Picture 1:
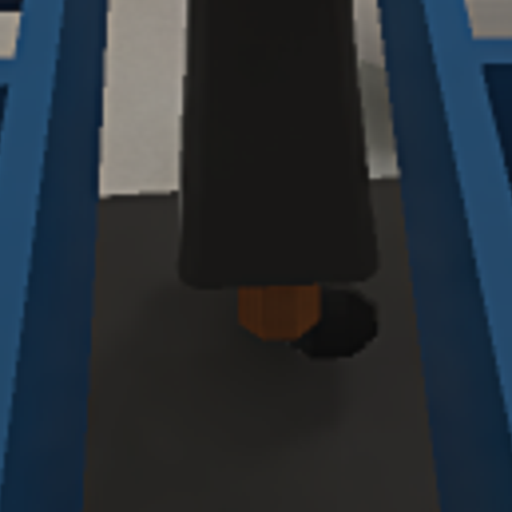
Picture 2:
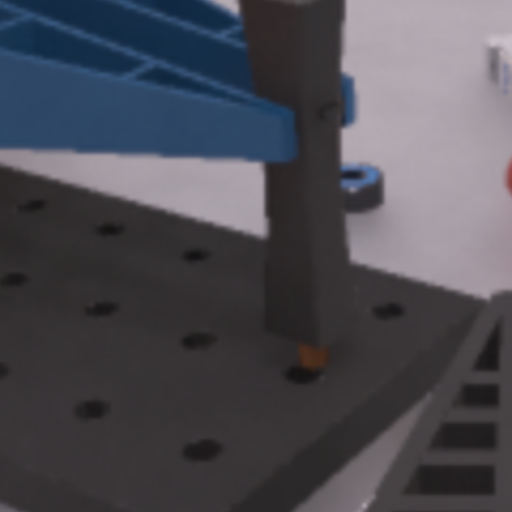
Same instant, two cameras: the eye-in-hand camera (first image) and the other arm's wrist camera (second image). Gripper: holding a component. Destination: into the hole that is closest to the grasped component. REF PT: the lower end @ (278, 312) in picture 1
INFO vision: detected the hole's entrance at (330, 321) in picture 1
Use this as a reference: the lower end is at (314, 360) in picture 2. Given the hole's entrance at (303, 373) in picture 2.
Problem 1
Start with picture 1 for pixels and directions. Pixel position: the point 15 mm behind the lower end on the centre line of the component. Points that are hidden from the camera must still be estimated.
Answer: (273, 139)

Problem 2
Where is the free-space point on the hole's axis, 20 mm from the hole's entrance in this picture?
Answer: (317, 95)

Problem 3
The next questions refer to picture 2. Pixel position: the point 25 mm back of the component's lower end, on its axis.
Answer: (307, 250)

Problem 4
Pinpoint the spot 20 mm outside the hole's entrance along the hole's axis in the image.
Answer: (296, 284)

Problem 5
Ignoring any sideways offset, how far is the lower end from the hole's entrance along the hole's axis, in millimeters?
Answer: 1.1 mm

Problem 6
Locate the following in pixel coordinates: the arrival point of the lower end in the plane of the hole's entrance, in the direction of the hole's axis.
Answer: (314, 365)

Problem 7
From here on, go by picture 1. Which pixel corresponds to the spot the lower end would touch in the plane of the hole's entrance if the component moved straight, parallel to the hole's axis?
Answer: (279, 324)
